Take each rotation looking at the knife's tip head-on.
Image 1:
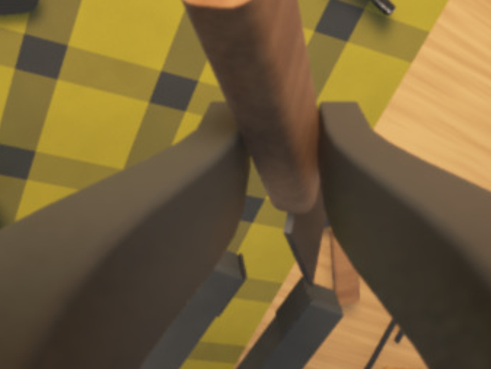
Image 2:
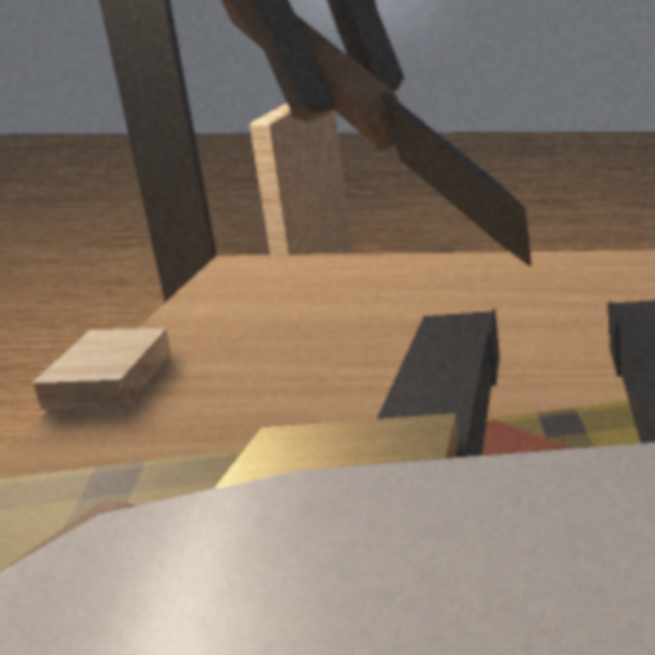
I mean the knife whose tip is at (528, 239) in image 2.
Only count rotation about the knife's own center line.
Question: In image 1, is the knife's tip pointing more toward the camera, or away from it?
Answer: away
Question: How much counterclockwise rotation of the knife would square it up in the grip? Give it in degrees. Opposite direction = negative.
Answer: -13
